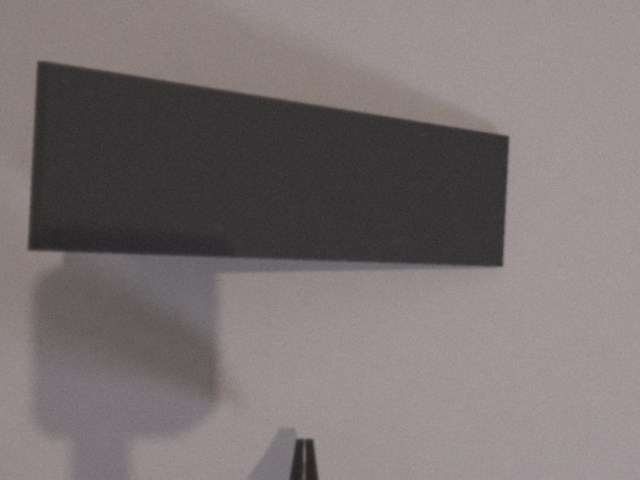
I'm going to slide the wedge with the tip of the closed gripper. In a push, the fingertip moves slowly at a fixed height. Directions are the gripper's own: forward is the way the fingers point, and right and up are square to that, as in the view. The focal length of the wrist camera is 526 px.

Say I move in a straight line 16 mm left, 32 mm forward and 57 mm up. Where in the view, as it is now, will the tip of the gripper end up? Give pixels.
(246, 192)

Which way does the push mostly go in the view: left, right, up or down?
up

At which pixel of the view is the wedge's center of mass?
(249, 183)

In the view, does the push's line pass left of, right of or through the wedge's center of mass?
Through it

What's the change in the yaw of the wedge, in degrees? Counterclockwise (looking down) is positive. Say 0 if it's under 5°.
0
